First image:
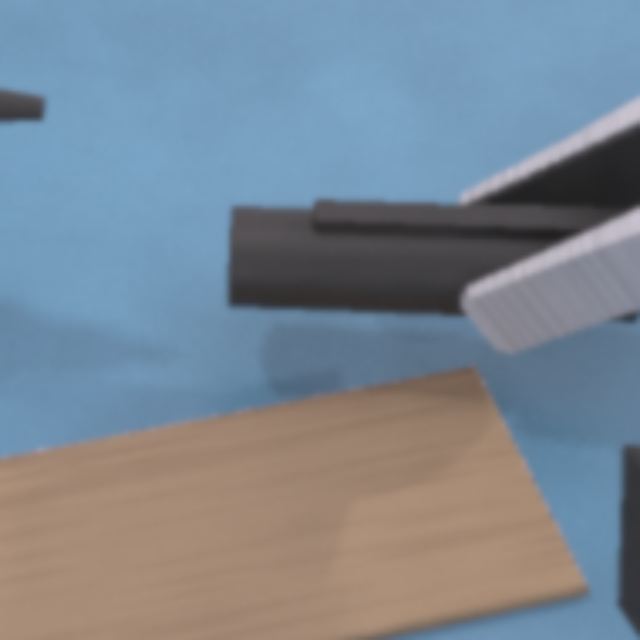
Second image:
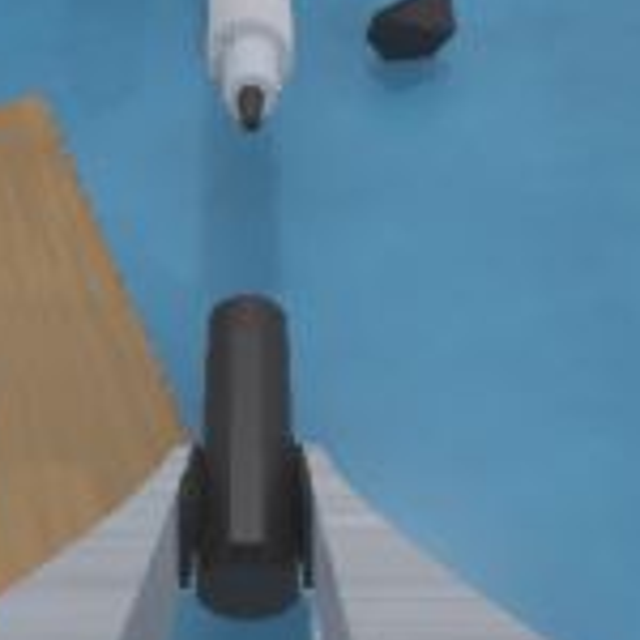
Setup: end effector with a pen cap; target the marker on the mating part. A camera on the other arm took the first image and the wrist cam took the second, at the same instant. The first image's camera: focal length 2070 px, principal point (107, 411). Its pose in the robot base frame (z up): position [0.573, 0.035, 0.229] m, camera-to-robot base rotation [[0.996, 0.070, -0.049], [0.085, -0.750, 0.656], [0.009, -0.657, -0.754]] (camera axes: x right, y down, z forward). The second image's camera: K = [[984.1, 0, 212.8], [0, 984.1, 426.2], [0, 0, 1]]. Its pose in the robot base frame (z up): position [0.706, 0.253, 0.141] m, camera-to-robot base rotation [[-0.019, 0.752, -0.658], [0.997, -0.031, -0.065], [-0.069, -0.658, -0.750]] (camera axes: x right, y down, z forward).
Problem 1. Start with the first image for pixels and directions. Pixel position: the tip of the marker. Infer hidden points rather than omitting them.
(43, 108)
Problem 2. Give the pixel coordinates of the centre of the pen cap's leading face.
(229, 256)
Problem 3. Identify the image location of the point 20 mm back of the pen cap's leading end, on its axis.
(369, 261)
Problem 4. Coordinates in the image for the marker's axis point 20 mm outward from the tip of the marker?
(190, 117)
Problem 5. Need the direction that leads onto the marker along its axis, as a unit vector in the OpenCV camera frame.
[-1.00, -0.07, 0.05]
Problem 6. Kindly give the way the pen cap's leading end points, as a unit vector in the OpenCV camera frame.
[-1.00, -0.04, 0.08]
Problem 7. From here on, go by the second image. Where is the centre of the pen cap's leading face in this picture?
(247, 325)
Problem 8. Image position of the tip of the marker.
(251, 124)
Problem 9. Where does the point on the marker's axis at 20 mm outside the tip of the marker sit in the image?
(251, 190)
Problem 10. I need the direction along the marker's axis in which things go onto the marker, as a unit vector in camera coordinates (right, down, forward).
[0.02, -0.75, 0.66]
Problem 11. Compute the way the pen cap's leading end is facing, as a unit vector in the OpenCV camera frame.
[0.02, -0.72, 0.69]
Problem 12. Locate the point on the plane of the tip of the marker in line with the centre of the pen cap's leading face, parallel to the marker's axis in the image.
(247, 233)
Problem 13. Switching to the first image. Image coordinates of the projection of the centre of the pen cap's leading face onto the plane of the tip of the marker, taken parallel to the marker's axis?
(44, 244)
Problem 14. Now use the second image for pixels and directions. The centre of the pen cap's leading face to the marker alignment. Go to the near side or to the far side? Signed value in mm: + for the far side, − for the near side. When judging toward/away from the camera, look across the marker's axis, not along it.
-24.2
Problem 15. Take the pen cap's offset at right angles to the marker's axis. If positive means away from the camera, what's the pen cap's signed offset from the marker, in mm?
+24.2 mm
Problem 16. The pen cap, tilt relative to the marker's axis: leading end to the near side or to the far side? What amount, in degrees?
far side, 3°
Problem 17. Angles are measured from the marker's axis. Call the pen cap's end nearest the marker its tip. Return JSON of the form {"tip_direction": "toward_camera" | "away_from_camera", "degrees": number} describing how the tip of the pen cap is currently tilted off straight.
{"tip_direction": "away_from_camera", "degrees": 3}
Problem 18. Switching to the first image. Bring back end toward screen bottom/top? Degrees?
Toward screen bottom, 2°
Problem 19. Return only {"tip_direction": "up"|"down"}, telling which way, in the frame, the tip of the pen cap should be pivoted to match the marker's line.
{"tip_direction": "up"}
